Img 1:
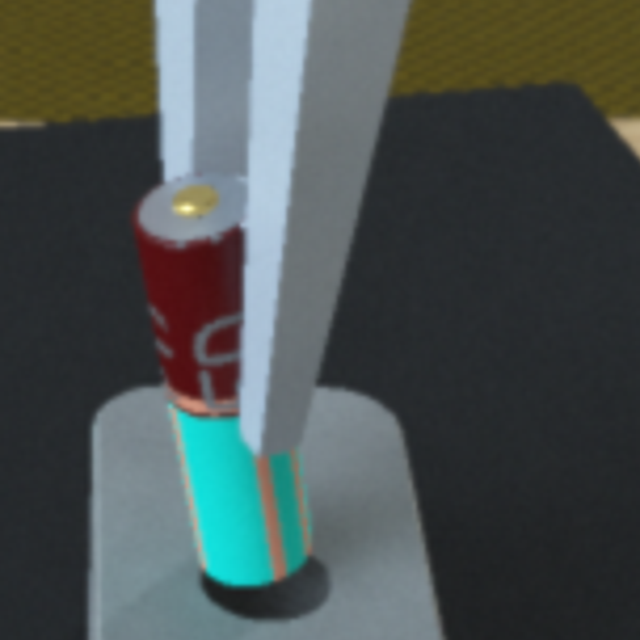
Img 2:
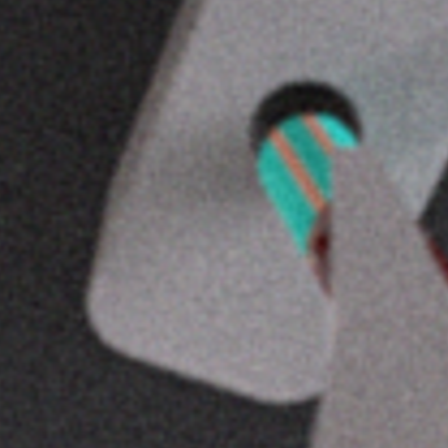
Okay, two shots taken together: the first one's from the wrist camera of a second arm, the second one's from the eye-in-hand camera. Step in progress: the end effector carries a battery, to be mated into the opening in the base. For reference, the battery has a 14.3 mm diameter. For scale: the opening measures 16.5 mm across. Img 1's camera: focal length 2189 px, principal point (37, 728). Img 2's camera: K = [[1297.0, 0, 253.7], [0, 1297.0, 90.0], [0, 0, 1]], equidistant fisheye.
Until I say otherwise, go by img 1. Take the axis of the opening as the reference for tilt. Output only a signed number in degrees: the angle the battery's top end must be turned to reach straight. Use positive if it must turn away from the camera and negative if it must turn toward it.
5

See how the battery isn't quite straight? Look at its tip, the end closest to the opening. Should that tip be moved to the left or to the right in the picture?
Left

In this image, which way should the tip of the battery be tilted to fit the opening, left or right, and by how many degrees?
Left, 11 degrees

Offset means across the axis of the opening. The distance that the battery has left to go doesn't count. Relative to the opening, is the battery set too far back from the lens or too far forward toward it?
Too far back from the lens, 3 mm.

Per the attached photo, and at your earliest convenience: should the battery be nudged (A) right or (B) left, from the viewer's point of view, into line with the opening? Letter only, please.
A

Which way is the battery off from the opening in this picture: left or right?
left
